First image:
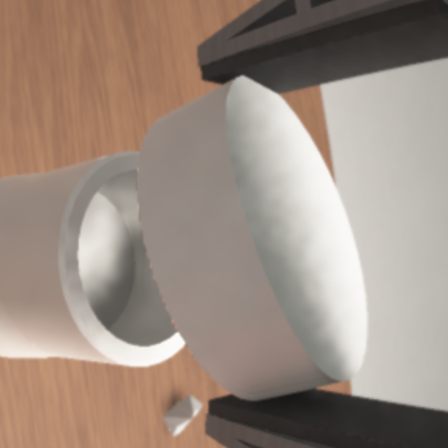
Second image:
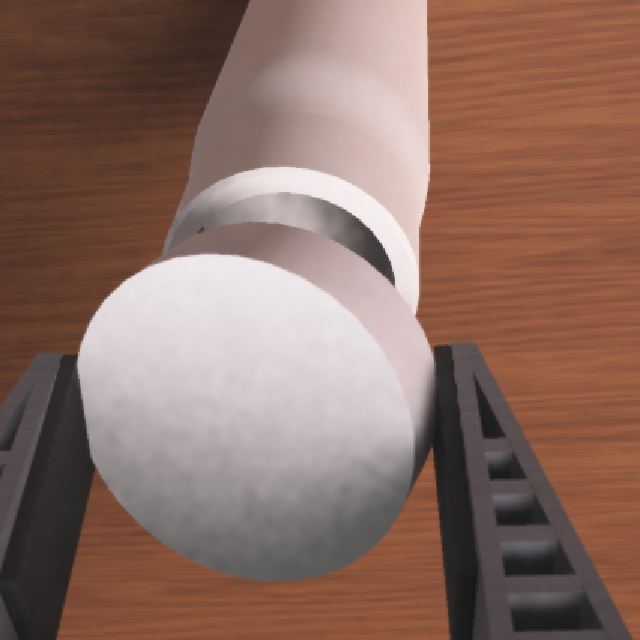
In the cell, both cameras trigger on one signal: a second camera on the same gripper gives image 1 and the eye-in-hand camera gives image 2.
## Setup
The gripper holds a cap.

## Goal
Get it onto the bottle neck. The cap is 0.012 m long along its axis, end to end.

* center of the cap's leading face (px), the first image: [228, 252]
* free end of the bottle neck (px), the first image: [147, 257]
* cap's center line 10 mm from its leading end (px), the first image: [294, 228]
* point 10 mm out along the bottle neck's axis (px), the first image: [195, 254]
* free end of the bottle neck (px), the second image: [289, 290]
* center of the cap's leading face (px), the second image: [277, 384]
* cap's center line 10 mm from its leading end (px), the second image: [245, 420]
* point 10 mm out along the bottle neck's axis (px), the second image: [281, 331]
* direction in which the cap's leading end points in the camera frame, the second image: [0.28, -0.43, 0.86]
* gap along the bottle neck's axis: 17.9 mm
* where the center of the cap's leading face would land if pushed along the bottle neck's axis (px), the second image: [291, 306]
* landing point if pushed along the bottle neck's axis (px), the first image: [136, 259]
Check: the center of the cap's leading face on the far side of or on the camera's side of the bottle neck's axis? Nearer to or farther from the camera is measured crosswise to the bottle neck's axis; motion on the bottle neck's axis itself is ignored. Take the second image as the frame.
far side
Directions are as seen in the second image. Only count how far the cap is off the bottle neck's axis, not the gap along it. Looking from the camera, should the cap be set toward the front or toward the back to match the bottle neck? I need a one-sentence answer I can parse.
It should be set toward the front.
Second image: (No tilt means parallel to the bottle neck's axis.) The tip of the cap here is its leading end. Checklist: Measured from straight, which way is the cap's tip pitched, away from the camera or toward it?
The tip is pitched 7° away from the camera.
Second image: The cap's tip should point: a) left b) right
a
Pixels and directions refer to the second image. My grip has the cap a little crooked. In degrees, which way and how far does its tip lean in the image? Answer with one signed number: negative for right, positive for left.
-16°
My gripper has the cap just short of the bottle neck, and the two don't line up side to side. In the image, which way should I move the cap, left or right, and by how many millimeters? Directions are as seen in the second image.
Left, 0.6 mm
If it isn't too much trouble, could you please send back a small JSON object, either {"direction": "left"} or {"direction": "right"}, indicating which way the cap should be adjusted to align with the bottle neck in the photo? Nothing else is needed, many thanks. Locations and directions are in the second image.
{"direction": "left"}
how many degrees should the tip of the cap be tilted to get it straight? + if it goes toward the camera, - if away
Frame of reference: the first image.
-11°
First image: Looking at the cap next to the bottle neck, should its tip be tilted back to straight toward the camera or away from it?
Its tip should be tilted back away from the camera.
